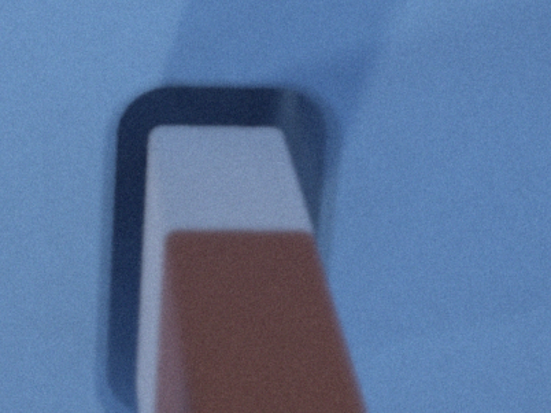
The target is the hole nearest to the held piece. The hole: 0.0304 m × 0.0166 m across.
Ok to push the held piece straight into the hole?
Yes. It's lined up and straight, so push it straight in.
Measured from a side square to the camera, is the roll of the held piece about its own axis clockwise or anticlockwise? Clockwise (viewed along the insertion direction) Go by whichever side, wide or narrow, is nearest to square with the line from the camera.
Clockwise
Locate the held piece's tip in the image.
(207, 262)
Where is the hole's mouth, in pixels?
(215, 263)
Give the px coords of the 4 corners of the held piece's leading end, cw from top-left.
(149, 124), (283, 126), (262, 392), (136, 391)
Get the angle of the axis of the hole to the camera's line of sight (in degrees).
32.9 degrees
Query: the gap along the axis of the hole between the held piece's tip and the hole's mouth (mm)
2.3 mm
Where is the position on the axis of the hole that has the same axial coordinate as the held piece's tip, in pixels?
(218, 279)
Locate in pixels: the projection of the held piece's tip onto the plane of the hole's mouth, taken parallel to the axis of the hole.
(205, 247)
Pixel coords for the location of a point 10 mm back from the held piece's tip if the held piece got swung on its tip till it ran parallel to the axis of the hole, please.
(221, 338)
